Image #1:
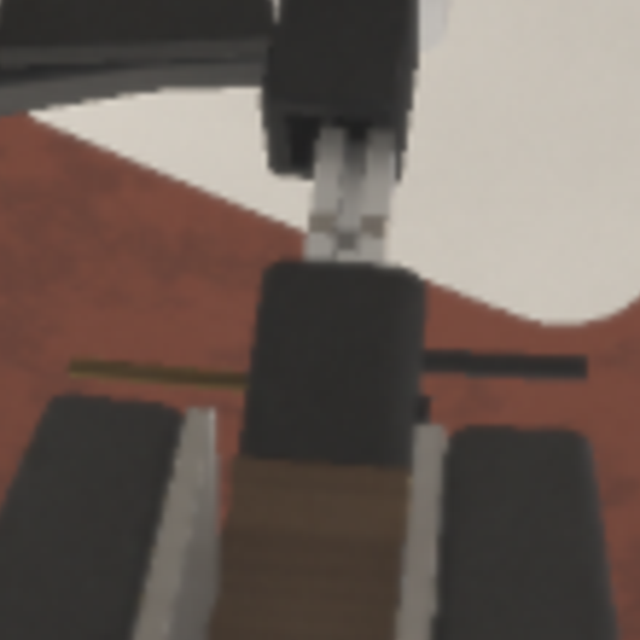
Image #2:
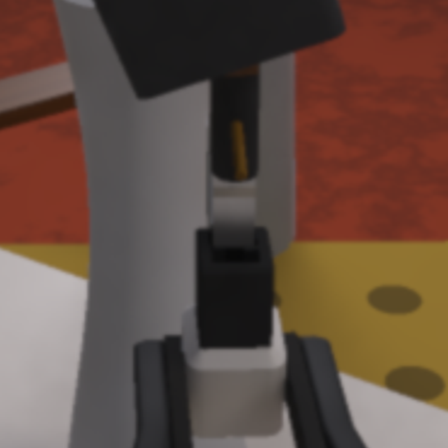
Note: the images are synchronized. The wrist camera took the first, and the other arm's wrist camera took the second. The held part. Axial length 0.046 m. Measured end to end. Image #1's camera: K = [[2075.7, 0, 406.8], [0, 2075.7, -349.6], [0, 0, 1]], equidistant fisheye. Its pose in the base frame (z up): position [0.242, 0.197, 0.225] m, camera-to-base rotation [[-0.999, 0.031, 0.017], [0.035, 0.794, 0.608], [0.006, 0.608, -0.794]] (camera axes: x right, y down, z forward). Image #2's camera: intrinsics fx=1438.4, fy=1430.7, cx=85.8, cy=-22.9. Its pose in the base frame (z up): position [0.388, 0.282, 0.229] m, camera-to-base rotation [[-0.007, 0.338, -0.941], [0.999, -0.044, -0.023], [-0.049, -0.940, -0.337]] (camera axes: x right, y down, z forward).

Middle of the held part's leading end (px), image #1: [358, 150]
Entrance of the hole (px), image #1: [330, 144]
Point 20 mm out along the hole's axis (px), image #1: [279, 431]
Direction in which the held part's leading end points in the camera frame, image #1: [0.07, -0.62, 0.78]
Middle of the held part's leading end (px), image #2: [232, 235]
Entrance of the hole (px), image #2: [234, 247]
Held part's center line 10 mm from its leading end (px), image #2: [233, 158]
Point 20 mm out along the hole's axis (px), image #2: [236, 91]
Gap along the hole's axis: 0 mm
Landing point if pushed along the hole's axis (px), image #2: [232, 237]
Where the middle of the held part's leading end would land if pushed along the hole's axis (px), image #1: [359, 146]
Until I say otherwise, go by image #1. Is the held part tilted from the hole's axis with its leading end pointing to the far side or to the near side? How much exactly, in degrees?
0°
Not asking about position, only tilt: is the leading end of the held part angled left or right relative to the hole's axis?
Left
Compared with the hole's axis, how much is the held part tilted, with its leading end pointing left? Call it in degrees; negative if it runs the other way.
+3
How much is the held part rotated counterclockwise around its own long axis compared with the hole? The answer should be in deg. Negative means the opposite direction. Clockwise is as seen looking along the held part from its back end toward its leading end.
-3
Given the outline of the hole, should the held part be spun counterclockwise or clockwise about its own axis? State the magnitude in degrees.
3° counterclockwise
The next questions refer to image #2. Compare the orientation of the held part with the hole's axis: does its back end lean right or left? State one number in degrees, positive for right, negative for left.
0
